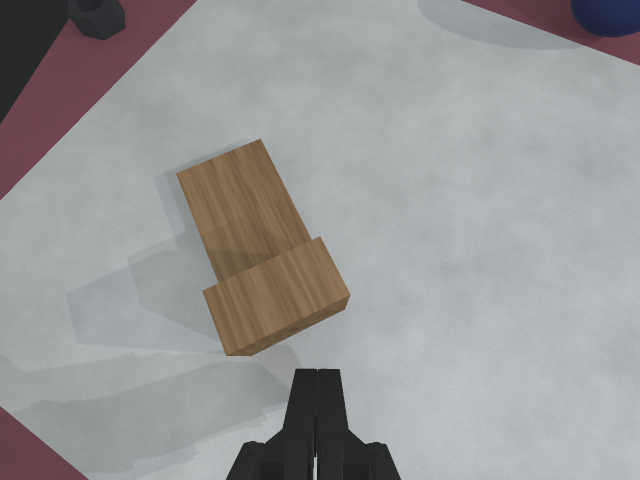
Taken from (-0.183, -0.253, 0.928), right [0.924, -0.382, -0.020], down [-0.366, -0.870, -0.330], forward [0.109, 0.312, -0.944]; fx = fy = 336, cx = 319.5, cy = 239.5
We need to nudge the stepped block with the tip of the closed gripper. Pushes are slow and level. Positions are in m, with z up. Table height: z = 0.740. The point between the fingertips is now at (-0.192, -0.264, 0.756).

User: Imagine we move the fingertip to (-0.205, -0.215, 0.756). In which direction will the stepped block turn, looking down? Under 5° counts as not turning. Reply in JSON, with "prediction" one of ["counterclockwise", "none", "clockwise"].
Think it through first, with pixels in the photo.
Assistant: The push goes from (317, 387) to (259, 300).
In the photo, it goes mostly up.
The center of mass is at (267, 265).
The push's line passes left of the center of mass.
Pushing up, left of the center of mass, turns it clockwise.
Answer: {"prediction": "clockwise"}
